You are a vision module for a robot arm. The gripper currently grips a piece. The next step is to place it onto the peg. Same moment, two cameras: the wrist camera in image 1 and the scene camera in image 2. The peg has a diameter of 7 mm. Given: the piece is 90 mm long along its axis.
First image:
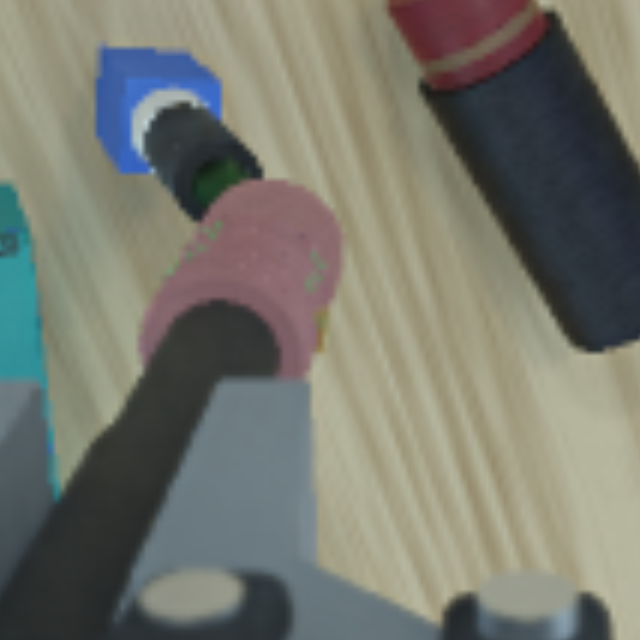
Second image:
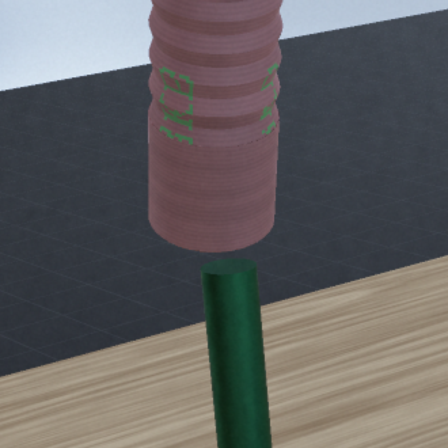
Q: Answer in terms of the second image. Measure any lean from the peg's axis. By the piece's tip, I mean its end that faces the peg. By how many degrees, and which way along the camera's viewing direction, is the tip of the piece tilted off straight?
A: 19° away from the camera
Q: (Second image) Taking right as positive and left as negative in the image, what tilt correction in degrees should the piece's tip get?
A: 6°
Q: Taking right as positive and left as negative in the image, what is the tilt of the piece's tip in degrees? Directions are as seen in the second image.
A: -6°
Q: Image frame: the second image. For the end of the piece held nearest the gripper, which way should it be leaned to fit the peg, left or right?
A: left
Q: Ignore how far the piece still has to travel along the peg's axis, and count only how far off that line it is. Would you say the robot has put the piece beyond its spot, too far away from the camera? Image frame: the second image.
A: No
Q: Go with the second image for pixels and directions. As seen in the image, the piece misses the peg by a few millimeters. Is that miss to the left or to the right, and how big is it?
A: To the left, 1.5 mm
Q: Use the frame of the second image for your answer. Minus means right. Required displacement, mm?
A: -1.5 mm
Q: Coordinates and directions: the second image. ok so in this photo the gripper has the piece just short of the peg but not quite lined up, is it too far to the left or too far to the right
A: too far to the left
